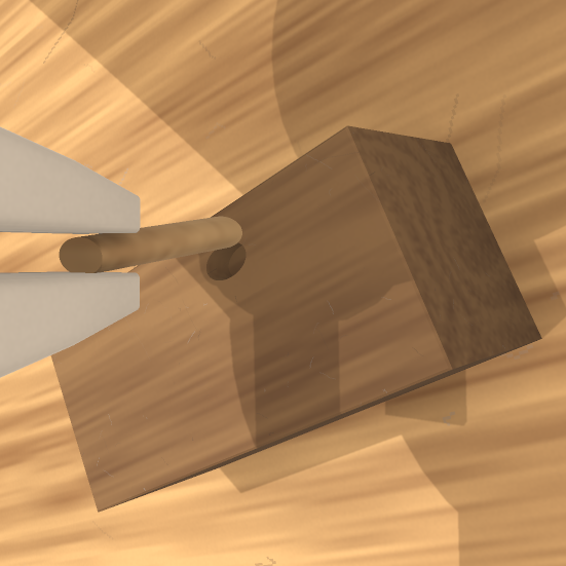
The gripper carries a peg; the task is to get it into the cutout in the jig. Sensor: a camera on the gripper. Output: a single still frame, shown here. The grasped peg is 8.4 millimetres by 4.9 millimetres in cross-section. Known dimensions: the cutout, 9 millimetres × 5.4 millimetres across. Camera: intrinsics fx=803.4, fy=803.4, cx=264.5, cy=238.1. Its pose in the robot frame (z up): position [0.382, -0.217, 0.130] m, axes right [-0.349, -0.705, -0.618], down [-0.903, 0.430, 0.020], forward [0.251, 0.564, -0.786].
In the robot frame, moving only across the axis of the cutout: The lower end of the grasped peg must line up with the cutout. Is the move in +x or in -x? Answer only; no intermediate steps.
-x
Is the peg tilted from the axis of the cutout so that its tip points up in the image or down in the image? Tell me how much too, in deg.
Up, 6 degrees
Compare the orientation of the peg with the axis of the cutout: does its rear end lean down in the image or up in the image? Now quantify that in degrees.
Down, 6 degrees
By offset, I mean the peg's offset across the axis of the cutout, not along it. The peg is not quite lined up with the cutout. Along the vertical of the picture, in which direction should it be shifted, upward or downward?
Downward
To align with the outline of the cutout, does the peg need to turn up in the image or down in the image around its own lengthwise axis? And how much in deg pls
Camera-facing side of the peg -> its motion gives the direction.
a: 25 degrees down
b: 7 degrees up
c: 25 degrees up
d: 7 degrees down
c
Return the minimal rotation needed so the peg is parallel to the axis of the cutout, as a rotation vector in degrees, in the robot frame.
[2, 5, 0]
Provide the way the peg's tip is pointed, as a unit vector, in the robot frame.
[0.09, -0.04, -1.00]
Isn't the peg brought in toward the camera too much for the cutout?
Yes
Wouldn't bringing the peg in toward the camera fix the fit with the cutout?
No
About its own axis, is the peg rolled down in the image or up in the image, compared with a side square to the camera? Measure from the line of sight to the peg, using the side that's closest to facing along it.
Down
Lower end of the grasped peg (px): [220, 232]
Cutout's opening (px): [225, 261]
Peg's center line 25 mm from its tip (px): [91, 254]
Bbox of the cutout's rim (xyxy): [206, 242, 245, 280]
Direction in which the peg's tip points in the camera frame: [0.61, -0.12, 0.78]
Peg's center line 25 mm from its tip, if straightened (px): [90, 235]
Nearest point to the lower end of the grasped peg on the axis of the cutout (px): [203, 262]
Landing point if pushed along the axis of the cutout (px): [242, 231]
